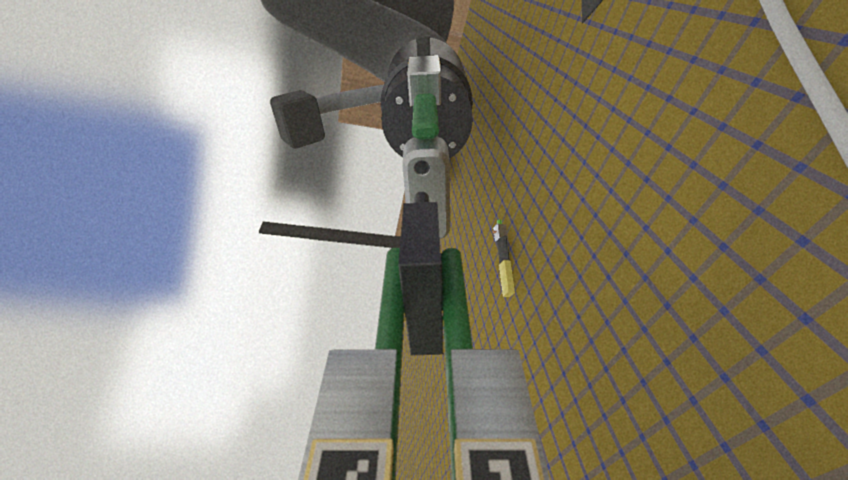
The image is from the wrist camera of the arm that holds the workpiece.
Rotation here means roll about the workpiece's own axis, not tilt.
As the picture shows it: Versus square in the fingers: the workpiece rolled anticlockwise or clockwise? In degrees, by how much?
3 degrees anticlockwise
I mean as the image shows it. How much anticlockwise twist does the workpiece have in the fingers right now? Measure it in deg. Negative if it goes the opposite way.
3
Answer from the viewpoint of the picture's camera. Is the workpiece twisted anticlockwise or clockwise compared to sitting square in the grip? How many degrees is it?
3 degrees anticlockwise
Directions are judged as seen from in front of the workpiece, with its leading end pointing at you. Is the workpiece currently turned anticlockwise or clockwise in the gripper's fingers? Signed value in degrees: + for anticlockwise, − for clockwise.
-3
